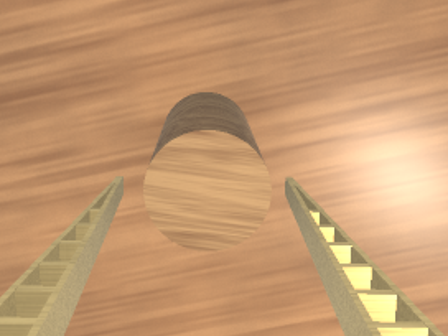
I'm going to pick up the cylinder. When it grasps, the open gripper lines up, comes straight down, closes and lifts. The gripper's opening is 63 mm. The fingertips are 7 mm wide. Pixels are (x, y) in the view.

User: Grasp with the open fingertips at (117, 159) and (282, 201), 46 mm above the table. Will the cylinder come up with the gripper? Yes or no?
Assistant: Yes
